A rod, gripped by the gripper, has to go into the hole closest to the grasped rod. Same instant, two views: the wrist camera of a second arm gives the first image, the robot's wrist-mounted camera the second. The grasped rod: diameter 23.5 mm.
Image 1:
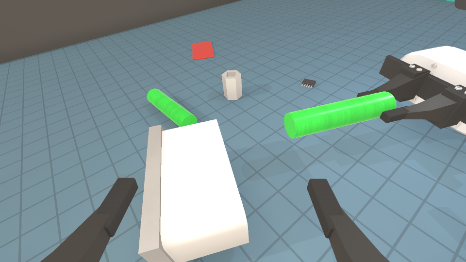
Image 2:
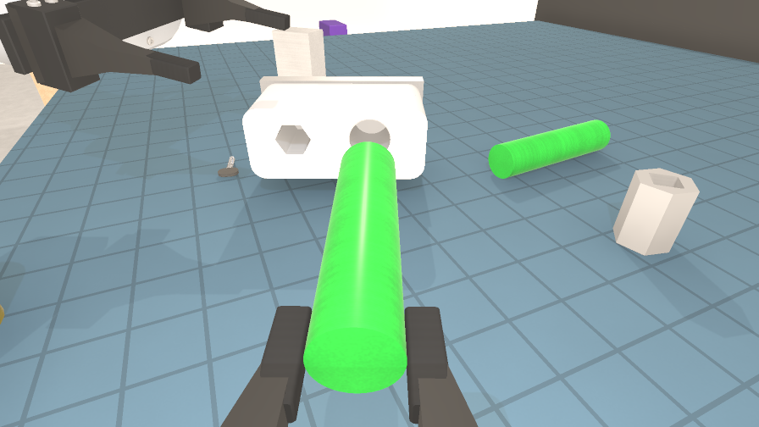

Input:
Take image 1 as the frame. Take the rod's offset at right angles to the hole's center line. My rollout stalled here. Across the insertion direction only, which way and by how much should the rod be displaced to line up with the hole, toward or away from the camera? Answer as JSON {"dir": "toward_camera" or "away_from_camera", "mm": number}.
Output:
{"dir": "away_from_camera", "mm": 9}

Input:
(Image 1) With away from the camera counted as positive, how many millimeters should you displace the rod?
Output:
9 mm

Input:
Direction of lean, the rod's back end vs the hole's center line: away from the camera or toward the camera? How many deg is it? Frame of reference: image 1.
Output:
0.0°

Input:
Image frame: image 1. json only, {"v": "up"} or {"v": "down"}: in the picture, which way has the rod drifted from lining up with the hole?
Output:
{"v": "up"}

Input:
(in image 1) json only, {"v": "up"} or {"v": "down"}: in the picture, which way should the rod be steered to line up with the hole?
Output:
{"v": "down"}

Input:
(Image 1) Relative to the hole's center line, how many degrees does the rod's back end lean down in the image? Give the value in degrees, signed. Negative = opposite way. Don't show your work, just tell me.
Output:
0.0
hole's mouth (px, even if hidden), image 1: (224, 152)
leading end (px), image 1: (289, 125)
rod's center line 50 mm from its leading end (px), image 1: (339, 114)
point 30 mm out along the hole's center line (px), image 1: (256, 145)
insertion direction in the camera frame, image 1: [-0.97, 0.22, -0.13]
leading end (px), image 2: (367, 167)
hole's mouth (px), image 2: (369, 140)
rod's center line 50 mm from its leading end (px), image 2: (363, 236)
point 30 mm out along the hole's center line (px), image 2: (368, 163)
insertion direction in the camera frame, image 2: [0.01, -0.55, 0.84]
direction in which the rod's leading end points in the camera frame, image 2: [0.01, -0.55, 0.84]
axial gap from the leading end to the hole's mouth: 62 mm
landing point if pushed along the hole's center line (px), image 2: (371, 117)
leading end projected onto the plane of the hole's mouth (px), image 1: (222, 141)
